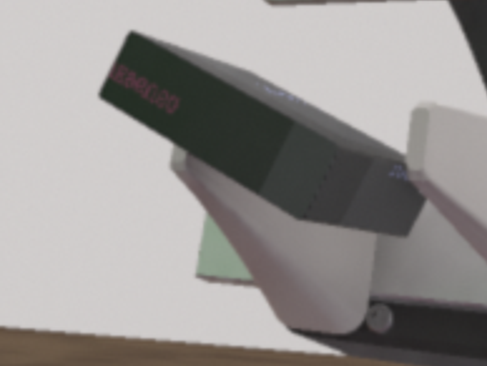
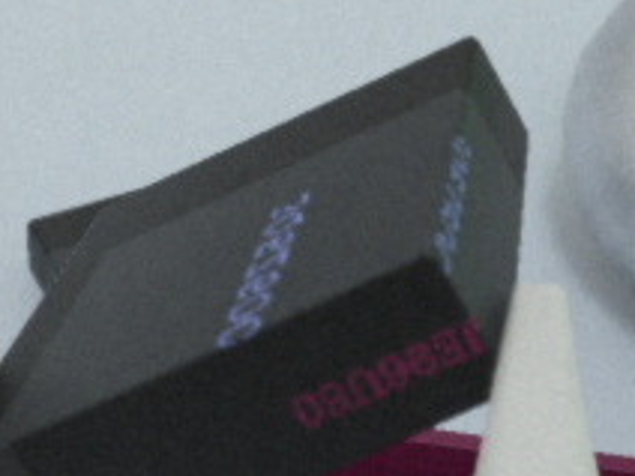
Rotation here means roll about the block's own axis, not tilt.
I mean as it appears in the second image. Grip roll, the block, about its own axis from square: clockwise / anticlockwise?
Anticlockwise
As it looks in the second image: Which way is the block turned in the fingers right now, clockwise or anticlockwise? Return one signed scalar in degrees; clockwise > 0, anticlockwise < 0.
-26
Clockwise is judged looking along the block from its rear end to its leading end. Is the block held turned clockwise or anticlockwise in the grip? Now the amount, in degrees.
26° anticlockwise
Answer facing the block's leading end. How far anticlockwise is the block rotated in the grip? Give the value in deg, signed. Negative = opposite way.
-26
